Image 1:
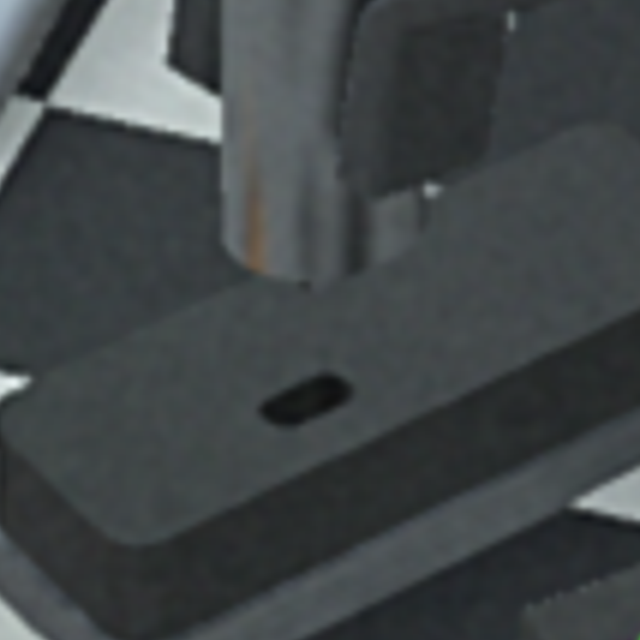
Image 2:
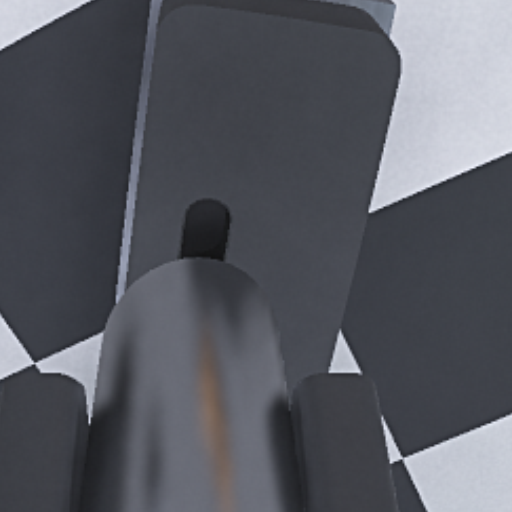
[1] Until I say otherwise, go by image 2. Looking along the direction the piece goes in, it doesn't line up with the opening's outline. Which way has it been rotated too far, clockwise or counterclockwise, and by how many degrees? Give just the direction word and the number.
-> clockwise 5
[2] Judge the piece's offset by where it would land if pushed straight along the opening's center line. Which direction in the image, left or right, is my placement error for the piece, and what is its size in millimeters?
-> Left, 1.9 mm
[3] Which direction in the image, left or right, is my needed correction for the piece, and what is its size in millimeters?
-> Right, 1.9 mm
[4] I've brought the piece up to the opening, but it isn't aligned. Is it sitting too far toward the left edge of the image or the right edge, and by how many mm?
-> The left edge, 1.9 mm
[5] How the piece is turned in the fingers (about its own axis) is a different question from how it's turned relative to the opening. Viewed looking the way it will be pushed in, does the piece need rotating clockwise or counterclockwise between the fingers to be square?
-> counterclockwise
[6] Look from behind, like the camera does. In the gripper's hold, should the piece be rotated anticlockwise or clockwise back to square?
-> It should be rotated anticlockwise by 13 degrees.
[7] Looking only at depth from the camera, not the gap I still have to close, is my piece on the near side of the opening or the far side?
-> It's on the far side.
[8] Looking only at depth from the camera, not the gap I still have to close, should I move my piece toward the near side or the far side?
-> Toward the near side.
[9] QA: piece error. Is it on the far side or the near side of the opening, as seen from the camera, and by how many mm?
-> Far side, 0.7 mm
